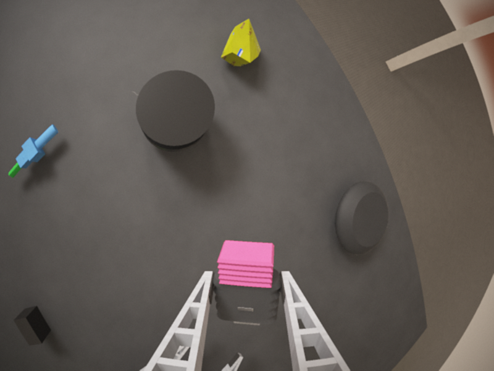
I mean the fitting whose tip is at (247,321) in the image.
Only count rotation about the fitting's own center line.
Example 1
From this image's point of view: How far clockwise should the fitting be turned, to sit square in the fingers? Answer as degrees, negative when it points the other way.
-6.7
